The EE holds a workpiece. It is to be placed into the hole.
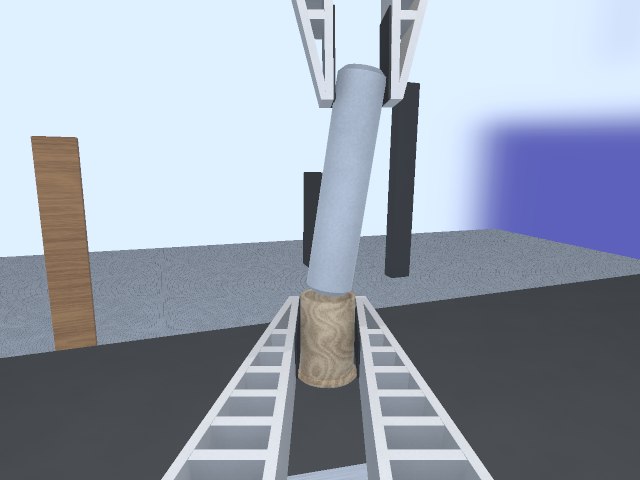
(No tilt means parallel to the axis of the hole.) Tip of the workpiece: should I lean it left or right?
Right.

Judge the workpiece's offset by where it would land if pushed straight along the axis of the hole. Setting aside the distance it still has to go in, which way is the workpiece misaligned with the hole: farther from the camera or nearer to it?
Nearer

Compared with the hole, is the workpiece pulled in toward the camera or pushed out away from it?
Pulled in
